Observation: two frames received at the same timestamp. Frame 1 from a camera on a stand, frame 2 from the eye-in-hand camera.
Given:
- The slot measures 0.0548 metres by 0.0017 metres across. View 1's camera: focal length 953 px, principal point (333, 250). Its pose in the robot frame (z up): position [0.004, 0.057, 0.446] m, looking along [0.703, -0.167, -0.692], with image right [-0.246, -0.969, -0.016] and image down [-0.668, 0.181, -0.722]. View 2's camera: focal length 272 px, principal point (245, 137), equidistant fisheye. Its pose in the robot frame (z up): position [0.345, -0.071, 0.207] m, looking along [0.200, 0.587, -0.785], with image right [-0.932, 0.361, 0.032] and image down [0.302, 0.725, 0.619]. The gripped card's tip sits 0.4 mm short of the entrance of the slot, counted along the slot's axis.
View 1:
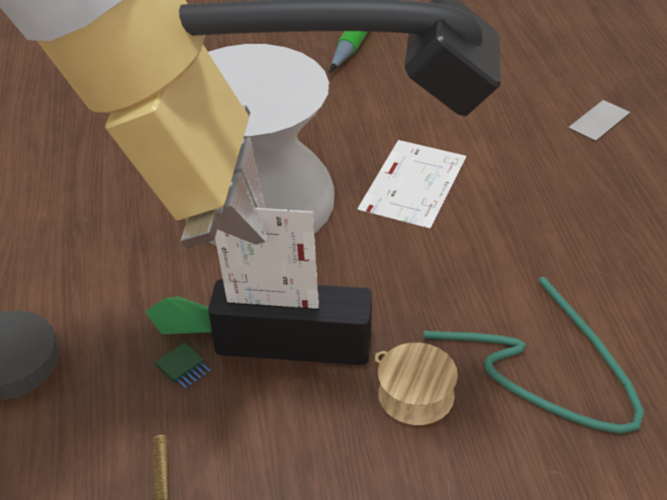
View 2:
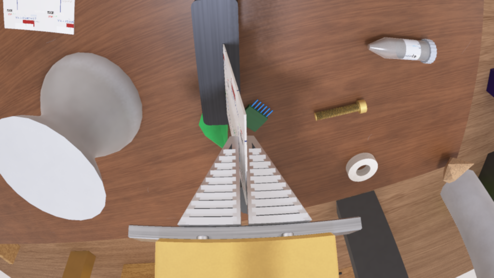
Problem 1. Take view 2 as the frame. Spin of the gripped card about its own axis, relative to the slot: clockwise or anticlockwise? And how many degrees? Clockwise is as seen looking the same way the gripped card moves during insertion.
0 deg
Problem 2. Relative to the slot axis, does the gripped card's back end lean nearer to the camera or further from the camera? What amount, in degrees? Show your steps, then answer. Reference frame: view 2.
Leading end at (225, 81)
50 mm back along its center line: (235, 121)
If it were straight, that would be at (222, 122)
The difference has a component of 1.7 px nearer to the camera
At about 1.53 px/mm, that's 1.7 / 1.53 = 1.1 mm
Its back end leans asin(1.1 / 50) = 1° that way, so its leading end points further from the camera
=> nearer, 1 deg
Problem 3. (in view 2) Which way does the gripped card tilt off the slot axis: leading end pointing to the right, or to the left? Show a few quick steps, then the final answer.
Leading end at (225, 81)
50 mm back along its center line: (235, 121)
If it were straight, that would be at (222, 122)
The difference has a component of 12.3 px to the right
At about 1.86 px/mm, that's 12.3 / 1.86 = 6.6 mm
Its back end leans asin(6.6 / 50) = 8° that way, so its leading end points to the left
=> left
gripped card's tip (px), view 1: (272, 304)
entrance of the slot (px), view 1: (272, 305)
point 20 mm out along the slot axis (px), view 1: (270, 281)
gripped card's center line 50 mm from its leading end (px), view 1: (266, 251)
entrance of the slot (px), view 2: (225, 80)
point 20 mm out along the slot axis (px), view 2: (224, 94)
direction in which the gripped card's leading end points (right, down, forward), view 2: [-0.17, -0.60, 0.78]
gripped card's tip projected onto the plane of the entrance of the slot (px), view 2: (225, 80)
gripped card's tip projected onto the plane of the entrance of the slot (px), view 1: (272, 305)
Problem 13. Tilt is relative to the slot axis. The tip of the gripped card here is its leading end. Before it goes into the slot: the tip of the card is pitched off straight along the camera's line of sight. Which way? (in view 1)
Away from the lens
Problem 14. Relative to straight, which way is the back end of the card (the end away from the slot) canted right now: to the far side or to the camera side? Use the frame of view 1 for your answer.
Camera side
